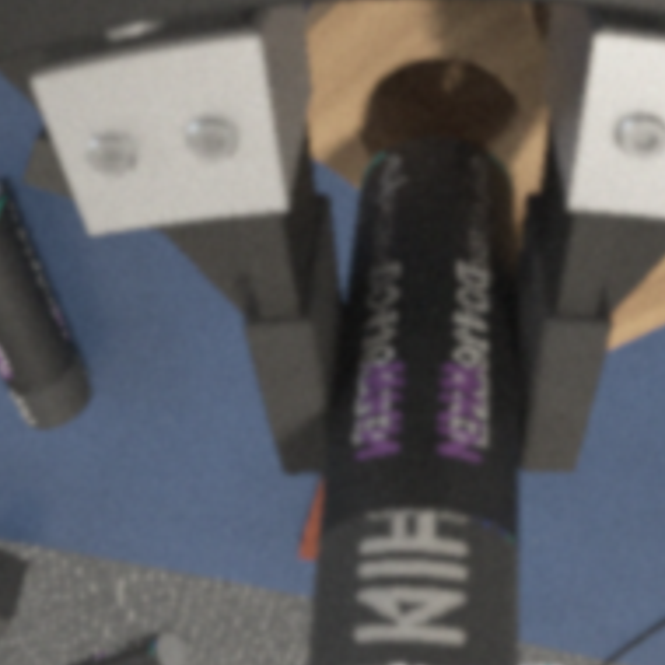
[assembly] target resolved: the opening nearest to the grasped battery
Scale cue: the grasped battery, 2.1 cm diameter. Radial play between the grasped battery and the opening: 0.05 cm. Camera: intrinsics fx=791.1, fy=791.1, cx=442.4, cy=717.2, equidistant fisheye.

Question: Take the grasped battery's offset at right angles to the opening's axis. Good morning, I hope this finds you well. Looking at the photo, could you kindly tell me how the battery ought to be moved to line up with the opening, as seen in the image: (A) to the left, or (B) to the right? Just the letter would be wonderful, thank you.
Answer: A
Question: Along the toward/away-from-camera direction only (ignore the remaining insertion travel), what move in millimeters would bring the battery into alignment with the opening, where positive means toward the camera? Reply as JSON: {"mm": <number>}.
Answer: {"mm": 6.4}
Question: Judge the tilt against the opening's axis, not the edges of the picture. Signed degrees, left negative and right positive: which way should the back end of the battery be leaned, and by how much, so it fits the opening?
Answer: -4.1°
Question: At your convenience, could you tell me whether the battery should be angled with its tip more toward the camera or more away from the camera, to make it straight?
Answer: Away
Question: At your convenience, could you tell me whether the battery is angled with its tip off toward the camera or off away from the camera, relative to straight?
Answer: Toward
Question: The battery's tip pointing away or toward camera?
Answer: toward
